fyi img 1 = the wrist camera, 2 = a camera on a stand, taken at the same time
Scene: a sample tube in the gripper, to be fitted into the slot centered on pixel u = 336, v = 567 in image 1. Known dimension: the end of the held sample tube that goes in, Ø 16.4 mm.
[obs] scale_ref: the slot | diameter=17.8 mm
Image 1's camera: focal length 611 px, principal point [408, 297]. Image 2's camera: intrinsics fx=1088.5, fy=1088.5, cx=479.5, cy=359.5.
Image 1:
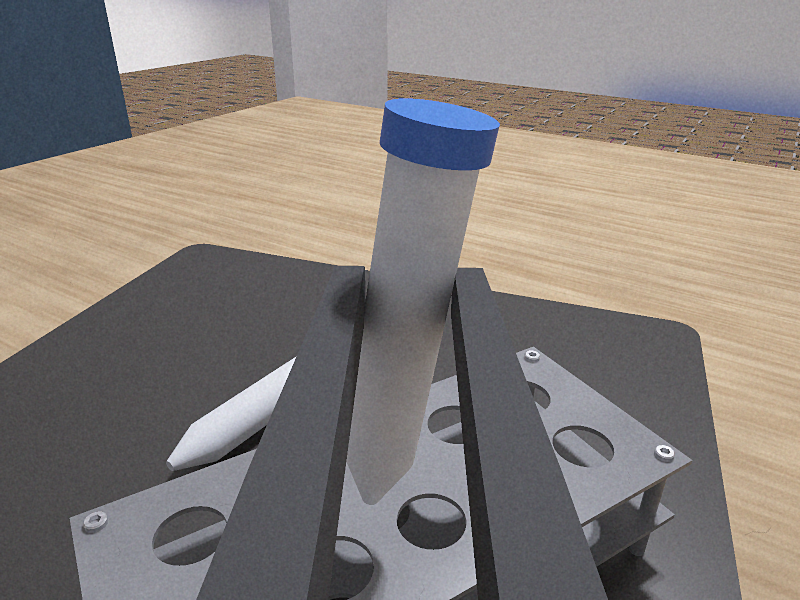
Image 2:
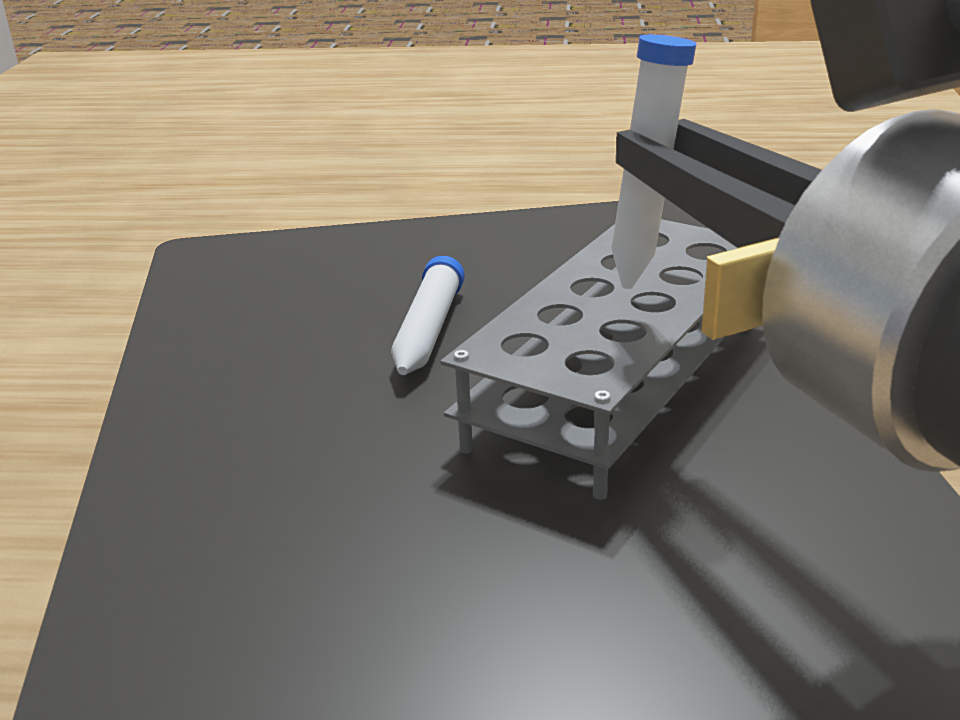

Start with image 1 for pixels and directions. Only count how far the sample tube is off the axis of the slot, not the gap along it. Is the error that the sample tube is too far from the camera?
Yes
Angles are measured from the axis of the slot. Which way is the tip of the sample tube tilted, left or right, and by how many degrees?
Left, 8 degrees
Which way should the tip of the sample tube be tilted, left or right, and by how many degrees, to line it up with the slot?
Right, 8 degrees
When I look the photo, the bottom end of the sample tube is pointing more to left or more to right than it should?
left
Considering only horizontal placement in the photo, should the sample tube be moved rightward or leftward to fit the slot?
It should be moved leftward.
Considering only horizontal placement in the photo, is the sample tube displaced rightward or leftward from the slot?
It's displaced rightward.
